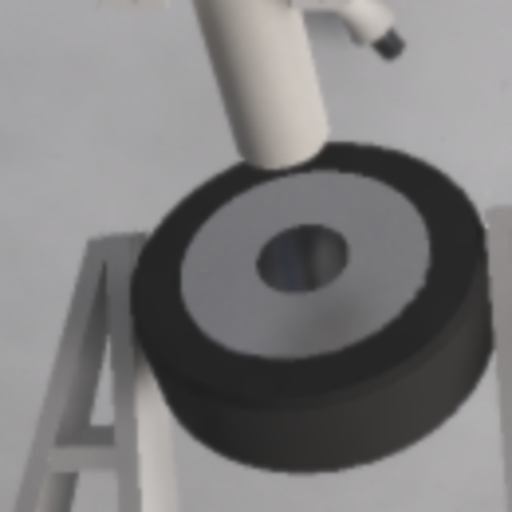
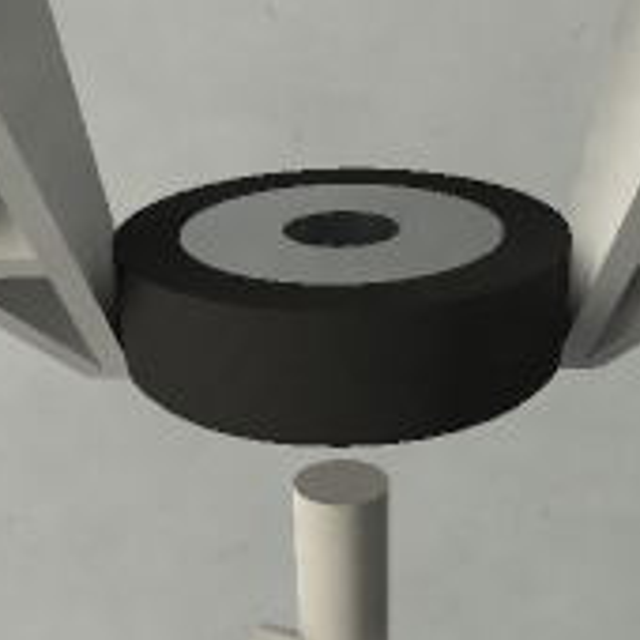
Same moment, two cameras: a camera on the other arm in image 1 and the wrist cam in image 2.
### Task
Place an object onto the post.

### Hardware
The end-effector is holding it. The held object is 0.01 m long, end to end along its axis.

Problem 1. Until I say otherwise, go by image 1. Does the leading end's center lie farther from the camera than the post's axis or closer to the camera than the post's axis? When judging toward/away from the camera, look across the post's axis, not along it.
Closer
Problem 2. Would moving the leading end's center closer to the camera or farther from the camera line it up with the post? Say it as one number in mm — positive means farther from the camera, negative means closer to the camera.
2.3
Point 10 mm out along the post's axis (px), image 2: [339, 373]
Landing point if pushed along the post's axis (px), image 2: [346, 496]
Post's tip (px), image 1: [281, 136]
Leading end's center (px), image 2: [343, 353]
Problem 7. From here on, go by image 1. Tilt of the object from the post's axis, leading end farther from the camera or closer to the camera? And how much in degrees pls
0°
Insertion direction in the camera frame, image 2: [0.02, 0.84, 0.54]
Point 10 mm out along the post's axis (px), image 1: [303, 217]
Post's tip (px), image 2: [341, 481]
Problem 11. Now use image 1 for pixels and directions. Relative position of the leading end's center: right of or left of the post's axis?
Left
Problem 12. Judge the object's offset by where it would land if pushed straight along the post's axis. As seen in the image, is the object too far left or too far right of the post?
Too far left
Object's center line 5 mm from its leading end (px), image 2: [342, 292]
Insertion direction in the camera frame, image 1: [-0.23, -0.72, -0.66]
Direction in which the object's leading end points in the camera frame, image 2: [0.02, 0.84, 0.54]
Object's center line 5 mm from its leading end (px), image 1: [312, 294]
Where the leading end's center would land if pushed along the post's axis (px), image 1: [274, 156]
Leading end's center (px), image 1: [302, 258]
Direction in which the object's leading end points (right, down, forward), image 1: [-0.23, -0.72, -0.66]
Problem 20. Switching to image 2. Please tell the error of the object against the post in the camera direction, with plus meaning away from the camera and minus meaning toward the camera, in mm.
-2.5 mm
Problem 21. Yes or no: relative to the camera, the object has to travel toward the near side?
No
